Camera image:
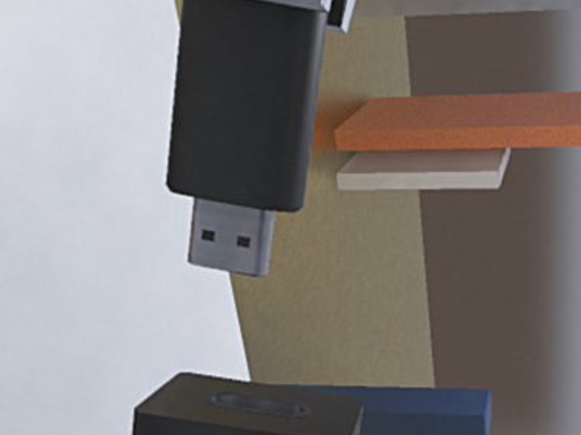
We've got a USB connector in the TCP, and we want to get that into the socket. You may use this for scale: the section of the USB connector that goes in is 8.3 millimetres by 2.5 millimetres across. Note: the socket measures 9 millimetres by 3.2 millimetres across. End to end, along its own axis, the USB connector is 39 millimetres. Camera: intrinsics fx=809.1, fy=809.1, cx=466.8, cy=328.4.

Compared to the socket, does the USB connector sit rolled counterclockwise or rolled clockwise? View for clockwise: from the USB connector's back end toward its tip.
clockwise

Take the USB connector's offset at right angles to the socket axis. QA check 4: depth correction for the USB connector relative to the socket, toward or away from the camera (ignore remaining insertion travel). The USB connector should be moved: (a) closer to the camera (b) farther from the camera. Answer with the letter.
a

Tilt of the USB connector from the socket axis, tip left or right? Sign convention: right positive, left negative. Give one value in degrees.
0
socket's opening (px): x=258, y=404
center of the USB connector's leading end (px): x=227, y=269
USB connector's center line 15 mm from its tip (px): x=243, y=120
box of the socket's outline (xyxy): [211, 394, 303, 414]
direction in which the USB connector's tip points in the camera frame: [-0.17, 0.97, 0.20]
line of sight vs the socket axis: 71°
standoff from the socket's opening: 0.012 m
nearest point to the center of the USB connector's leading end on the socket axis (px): x=272, y=287
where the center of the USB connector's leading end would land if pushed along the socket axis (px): x=215, y=380
